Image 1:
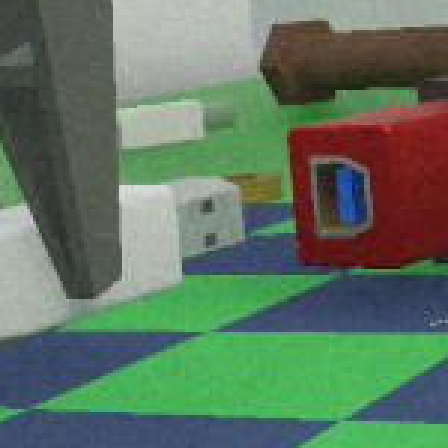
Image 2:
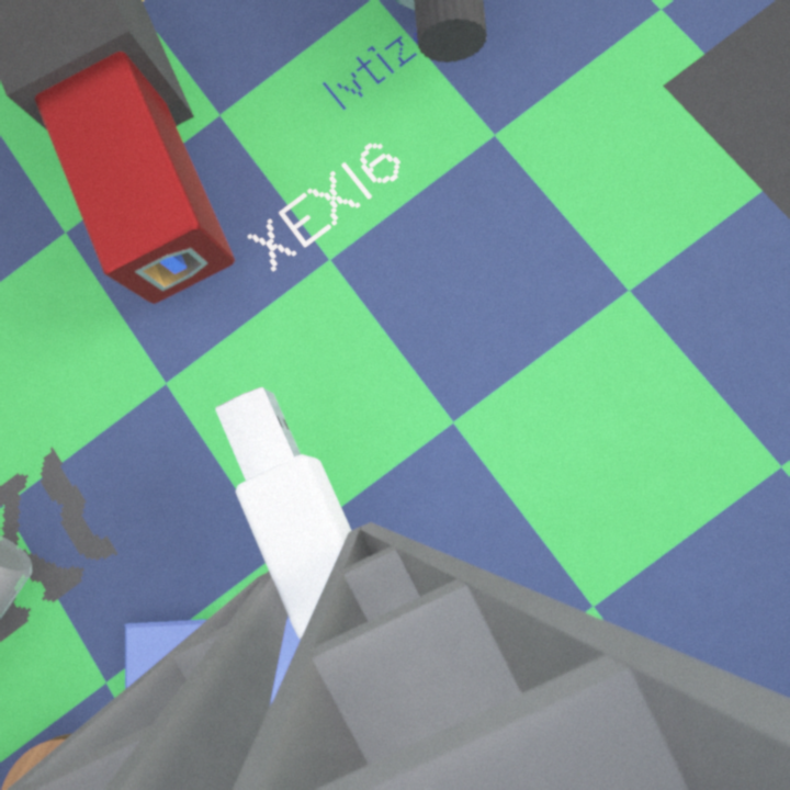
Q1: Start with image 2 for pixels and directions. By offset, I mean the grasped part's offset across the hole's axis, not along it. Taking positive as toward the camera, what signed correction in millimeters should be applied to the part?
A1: -2.8 mm
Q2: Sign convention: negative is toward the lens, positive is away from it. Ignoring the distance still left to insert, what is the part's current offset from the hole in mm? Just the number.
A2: -2.8
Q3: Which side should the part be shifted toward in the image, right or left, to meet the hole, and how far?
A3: Left, 2.2 mm
